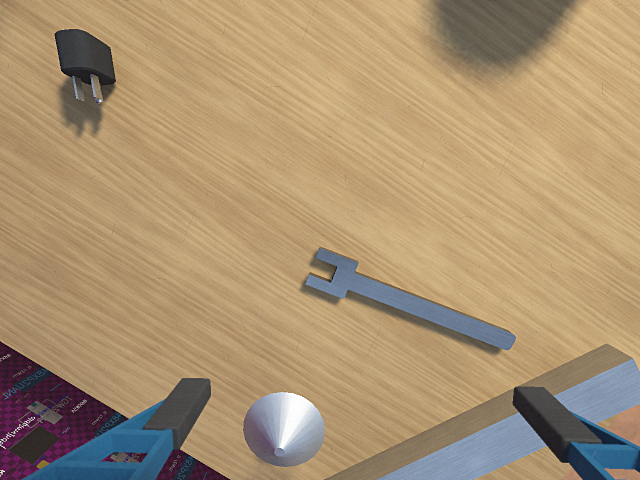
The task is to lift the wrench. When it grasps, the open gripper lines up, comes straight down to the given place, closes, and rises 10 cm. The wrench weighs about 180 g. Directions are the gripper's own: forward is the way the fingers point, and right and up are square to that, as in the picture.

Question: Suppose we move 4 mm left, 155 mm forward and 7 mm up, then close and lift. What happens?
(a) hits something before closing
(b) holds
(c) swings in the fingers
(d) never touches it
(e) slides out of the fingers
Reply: b

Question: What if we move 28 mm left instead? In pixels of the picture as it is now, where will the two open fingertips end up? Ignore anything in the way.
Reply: [131, 385] and [427, 393]

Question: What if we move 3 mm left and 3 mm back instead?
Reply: [199, 393] and [509, 401]

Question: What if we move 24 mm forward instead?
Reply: [231, 354] and [481, 359]

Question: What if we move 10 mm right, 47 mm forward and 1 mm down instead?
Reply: [265, 333] and [481, 337]

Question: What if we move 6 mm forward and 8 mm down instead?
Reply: [218, 398] and [501, 406]

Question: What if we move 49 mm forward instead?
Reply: [246, 329] and [459, 333]

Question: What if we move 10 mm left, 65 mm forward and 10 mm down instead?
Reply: [236, 335] and [427, 339]

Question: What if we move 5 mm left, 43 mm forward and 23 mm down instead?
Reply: [234, 380] and [449, 386]
